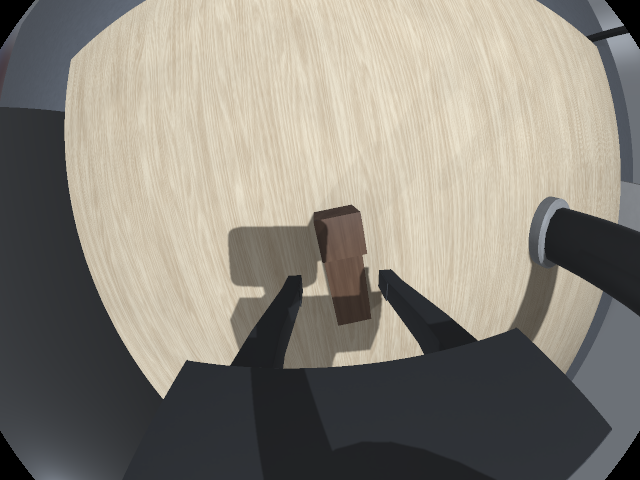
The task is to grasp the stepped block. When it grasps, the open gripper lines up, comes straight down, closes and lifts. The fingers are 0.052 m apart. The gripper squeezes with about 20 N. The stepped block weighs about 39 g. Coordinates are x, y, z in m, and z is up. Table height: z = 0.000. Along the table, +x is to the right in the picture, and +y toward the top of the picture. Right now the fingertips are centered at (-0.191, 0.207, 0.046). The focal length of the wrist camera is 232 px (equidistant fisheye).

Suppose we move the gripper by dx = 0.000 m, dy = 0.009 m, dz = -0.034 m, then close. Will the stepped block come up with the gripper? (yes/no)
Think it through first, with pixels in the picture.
Open fingertips: (304, 253) and (368, 250)
Their height above the table: 0.012 m
Way in: clear.
The fingers overlap it by 0.026 m from their tips.
Width at the pads: 0.032 m
Once gripped, the pads press on it head-on.
Weight: about 39 g
Center of mass: (343, 257), 0.008 m horizontally from the middle of where it's gripped
The pads can hold that.
Answer: yes

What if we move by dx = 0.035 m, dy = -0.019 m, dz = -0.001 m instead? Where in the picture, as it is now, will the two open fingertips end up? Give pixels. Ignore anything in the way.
(352, 305) and (419, 298)

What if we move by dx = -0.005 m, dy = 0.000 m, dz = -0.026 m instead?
(297, 268) and (363, 264)

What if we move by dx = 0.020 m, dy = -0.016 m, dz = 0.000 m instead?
(332, 303) and (402, 297)

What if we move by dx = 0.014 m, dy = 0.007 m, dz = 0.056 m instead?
(326, 325) and (434, 312)
